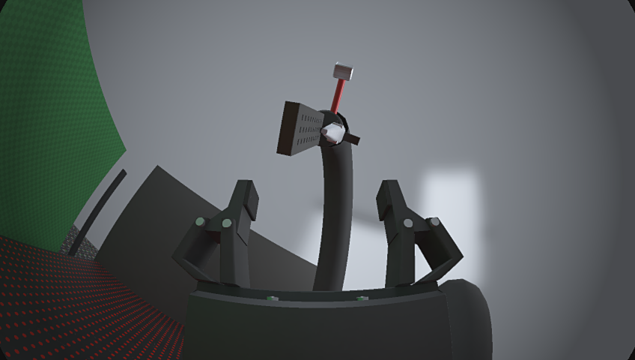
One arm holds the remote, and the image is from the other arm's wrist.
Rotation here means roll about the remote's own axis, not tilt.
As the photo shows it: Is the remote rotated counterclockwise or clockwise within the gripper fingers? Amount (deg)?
9° counterclockwise

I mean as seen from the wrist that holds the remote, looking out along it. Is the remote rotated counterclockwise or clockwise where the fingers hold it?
Clockwise
